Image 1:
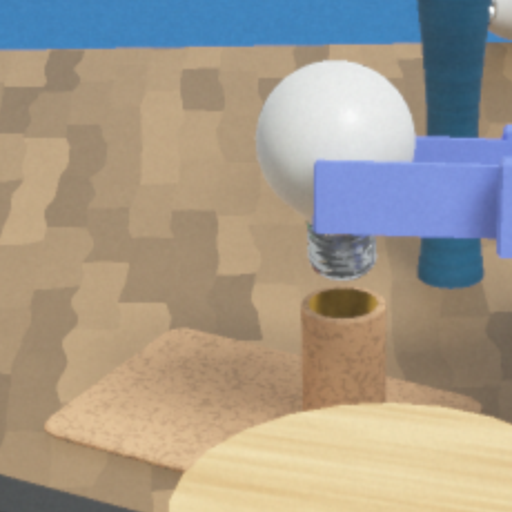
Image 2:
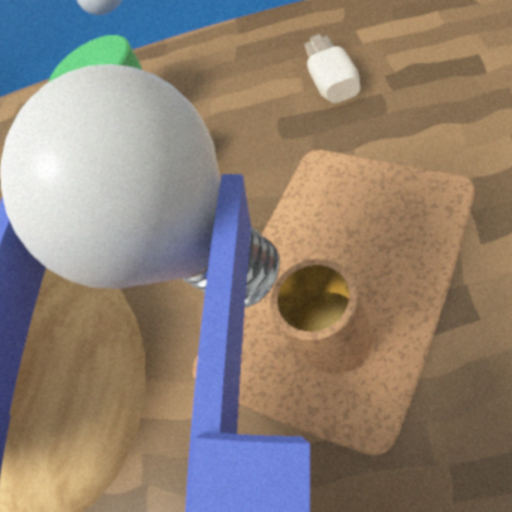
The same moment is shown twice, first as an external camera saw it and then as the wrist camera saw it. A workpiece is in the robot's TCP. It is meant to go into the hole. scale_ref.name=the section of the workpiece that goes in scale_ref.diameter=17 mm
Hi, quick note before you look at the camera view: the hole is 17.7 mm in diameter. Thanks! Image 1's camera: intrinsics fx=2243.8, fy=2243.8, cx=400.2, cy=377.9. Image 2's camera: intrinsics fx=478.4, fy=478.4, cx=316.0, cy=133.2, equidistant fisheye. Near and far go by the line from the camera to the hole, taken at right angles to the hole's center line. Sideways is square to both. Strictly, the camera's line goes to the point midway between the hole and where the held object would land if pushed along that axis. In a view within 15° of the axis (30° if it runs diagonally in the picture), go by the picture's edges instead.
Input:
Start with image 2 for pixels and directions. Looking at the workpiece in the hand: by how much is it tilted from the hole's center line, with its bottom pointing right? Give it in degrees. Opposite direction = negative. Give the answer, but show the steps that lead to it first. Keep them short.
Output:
Bottom at (250,273)
50 mm back along its center line: (58,137)
If it were straight, that would be at (137,107)
The difference has a component of 93.2 px left
At about 6.53 px/mm, that's 93.2 / 6.53 = 14.3 mm
Its top leans asin(14.3 / 50) = 17° that way, so its bottom points right
Answer: 17

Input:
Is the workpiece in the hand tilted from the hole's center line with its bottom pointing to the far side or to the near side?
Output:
near side
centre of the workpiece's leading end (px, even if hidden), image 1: (342,259)
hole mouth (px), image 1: (343,303)
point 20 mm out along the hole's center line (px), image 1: (342,231)
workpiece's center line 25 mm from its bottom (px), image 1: (338,184)
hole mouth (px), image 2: (312,297)
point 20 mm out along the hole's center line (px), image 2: (291,259)
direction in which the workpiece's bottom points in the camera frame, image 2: [0.53, 0.59, 0.61]
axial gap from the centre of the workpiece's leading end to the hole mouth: 16.8 mm
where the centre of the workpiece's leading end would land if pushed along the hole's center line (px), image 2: (273,303)
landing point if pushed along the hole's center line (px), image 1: (343,320)

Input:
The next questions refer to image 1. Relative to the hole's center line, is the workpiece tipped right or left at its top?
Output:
left
